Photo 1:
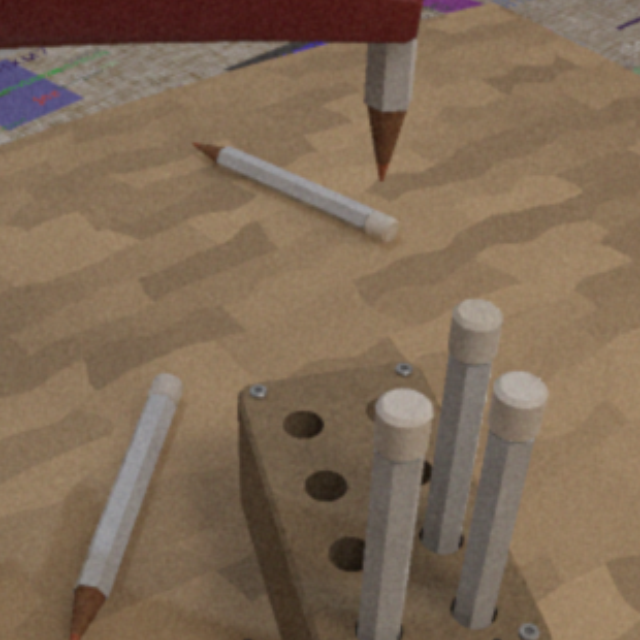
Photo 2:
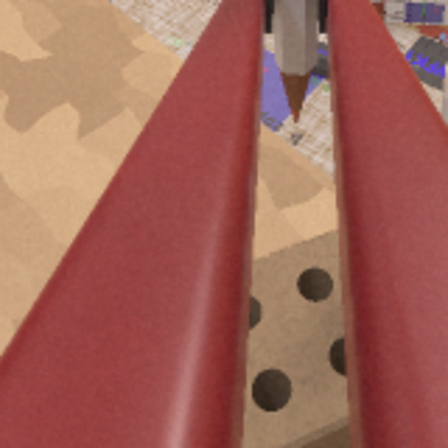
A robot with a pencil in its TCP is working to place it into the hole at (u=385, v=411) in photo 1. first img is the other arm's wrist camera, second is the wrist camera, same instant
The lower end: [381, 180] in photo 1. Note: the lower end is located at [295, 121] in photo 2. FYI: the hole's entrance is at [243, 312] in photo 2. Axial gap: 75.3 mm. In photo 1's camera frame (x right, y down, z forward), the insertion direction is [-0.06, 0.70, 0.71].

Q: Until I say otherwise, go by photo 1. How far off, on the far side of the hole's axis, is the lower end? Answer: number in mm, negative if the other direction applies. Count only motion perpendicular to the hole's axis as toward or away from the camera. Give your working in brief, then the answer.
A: Photo 1: lower end at [381, 180], hole at [385, 411]
Photo 2: lower end at [295, 121], hole at [243, 312]
Let g be the gap along the axis, d the offset away from photo 1's camera, and s the offset to the right in photo 1
s ≈ -5.5 mm
In photo 1 it looks 45.7 mm out along the axis: 0.74 g + 0.68 d + 0.01 s = 45.7
In photo 2 it looks 13.7 mm across the axis (right is positive): -1.0 d + 0.06 s = 13.7
Solving: g = 74.7 mm, d = -14.0 mm
Answer: -14.0

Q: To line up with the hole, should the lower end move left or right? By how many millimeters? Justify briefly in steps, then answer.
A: Lower end at [381, 180], hole at [385, 411]
Gap along the axis ≈ 75.3 mm
Pushed straight in, it lands at [360, 448]
Its miss has a component of 22.3 px left
Scale that way ≈ 4.05 px/mm
Offset = 22.3 / 4.05 = 5.5 mm
Answer: Right, 5.5 mm
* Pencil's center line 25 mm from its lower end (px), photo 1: [390, 67]
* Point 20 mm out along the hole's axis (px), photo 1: [391, 350]
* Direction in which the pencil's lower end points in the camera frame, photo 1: [-0.06, 0.70, 0.71]
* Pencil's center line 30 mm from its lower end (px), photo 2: [295, 16]
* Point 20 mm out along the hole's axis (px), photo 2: [241, 263]
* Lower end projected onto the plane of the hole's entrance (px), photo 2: [295, 330]
